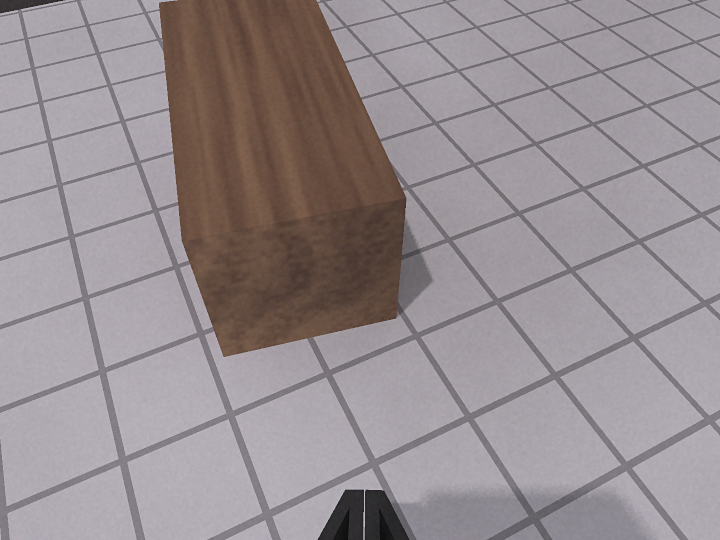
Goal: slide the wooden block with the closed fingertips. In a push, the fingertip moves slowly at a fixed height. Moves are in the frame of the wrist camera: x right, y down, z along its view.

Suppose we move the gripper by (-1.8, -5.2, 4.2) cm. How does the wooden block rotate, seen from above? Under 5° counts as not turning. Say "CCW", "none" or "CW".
none

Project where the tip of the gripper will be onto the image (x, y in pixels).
(288, 214)

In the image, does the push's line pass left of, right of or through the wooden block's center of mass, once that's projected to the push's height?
Through it

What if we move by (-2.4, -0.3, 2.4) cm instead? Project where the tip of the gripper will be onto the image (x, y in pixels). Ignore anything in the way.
(249, 441)

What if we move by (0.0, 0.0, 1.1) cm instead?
(363, 479)
